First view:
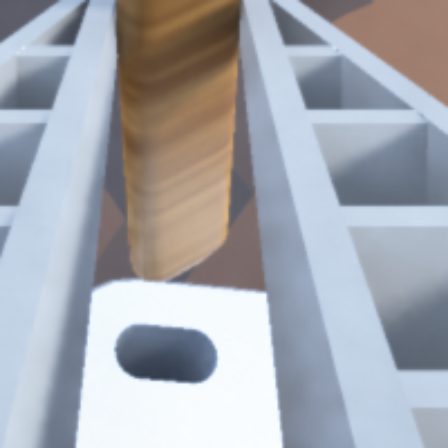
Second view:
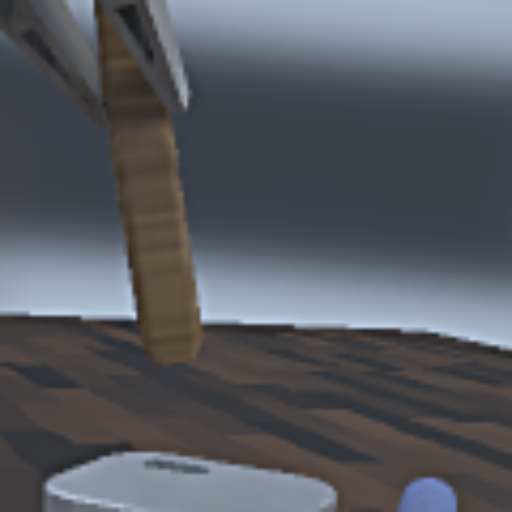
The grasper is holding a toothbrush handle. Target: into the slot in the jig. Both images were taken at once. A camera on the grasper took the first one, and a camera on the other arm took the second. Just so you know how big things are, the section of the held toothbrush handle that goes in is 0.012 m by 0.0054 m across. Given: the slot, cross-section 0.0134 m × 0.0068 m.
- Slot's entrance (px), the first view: (166, 353)
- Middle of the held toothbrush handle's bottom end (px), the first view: (179, 258)
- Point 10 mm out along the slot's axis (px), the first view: (186, 323)
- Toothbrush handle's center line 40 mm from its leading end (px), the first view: (179, 84)
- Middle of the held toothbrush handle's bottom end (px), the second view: (175, 362)
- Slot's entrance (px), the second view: (174, 466)
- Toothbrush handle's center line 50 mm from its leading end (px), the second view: (135, 97)
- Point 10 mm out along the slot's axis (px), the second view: (178, 414)
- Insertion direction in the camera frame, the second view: [-0.09, 0.98, 0.15]
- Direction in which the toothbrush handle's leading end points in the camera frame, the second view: [0.14, 0.99, 0.08]
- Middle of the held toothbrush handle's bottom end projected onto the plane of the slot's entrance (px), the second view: (168, 460)
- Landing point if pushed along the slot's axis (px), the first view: (143, 318)
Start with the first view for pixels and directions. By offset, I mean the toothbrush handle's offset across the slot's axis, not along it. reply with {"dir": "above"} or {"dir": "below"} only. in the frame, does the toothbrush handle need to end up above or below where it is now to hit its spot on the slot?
{"dir": "below"}
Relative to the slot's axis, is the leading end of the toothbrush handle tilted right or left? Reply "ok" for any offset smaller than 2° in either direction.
Right
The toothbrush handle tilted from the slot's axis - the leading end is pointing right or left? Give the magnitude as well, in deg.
Right, 14°
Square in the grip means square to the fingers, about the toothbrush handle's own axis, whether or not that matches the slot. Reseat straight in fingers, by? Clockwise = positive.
+30°
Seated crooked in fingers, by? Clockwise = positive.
-30°
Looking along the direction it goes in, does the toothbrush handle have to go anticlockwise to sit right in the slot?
No
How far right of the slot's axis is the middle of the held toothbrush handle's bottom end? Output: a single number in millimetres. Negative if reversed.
-3.1
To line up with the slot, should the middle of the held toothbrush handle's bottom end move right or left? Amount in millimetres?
Right, 3.1 mm
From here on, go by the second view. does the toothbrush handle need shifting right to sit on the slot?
yes
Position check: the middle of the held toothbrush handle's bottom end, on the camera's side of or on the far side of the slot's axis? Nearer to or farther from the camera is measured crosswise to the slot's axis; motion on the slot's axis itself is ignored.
Far side
